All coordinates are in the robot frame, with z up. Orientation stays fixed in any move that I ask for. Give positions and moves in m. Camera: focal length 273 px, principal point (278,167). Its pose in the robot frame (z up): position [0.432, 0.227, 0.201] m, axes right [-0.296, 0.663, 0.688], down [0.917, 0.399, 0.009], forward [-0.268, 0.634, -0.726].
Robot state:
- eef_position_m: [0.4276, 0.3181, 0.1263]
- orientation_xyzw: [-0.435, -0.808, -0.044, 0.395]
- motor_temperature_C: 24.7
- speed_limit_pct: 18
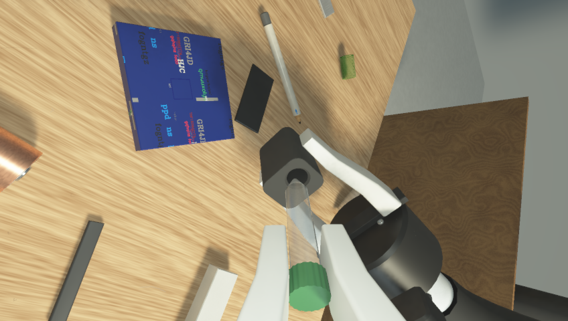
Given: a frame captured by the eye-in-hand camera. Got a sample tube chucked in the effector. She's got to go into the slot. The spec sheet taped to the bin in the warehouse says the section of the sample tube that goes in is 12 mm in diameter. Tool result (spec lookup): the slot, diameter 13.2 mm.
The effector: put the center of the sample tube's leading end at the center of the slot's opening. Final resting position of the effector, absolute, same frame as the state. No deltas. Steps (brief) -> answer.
Now at [0.4276, 0.3181, 0.1263]
Move by [-0.0045, 0.0089, -0.0071]
x: 0.4276 - 0.0045 = 0.4231
y: 0.3181 + 0.0089 = 0.3270
z: 0.1263 - 0.0071 = 0.1192
Final answer: [0.4231, 0.3270, 0.1192]
